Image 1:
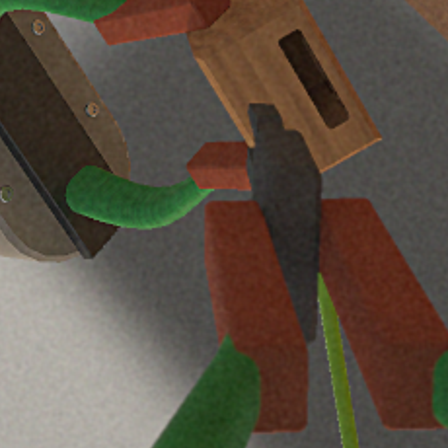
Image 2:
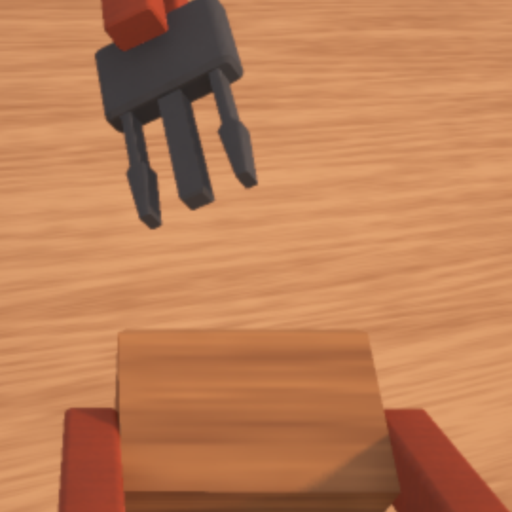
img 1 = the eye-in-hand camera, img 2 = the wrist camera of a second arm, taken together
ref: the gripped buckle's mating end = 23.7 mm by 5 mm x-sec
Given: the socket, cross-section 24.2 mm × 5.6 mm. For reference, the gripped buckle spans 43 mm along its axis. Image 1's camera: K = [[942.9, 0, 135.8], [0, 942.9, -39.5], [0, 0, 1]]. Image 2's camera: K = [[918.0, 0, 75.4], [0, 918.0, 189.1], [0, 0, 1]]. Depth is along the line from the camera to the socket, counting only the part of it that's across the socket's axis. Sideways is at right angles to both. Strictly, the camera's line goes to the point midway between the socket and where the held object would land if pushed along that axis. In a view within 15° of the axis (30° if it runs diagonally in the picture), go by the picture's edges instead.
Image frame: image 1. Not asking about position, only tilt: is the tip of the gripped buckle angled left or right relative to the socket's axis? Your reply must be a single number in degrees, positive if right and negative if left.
1.1
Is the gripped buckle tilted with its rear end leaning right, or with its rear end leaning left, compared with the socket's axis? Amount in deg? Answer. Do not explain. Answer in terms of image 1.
1.1° left
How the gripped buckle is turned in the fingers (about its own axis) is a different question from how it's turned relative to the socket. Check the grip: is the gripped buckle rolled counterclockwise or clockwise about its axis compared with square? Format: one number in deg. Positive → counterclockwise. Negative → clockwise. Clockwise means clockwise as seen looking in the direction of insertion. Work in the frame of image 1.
-1.5
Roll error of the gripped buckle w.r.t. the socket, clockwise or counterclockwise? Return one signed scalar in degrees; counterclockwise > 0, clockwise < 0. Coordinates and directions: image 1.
-31.4
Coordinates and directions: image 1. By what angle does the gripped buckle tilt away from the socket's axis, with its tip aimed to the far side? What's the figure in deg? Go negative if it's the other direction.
6.6
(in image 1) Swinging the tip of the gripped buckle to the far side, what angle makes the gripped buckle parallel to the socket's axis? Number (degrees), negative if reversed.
-6.6
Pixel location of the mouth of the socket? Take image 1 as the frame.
x=314, y=80
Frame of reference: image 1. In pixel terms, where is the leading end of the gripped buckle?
x=259, y=158
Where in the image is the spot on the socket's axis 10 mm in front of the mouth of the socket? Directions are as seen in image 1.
x=326, y=96
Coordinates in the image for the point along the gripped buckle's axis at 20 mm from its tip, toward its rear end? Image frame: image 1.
x=272, y=198
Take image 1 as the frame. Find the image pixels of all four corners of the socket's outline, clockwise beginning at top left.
x=276, y=40, x=299, y=27, x=351, y=118, x=329, y=130
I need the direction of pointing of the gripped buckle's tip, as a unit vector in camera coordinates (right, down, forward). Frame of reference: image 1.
[0.02, -0.13, 0.99]
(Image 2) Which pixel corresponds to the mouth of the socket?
x=218, y=379
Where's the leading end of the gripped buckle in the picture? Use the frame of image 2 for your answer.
x=197, y=201
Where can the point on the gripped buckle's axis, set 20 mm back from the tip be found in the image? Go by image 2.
x=177, y=116
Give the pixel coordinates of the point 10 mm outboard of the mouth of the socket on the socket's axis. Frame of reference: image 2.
x=214, y=328
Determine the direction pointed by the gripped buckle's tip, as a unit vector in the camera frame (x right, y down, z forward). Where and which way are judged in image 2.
[0.11, 0.80, -0.59]
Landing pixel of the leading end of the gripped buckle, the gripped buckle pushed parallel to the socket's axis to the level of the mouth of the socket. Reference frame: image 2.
x=209, y=332
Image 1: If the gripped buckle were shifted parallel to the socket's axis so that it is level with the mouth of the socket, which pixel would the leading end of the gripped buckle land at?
x=238, y=107
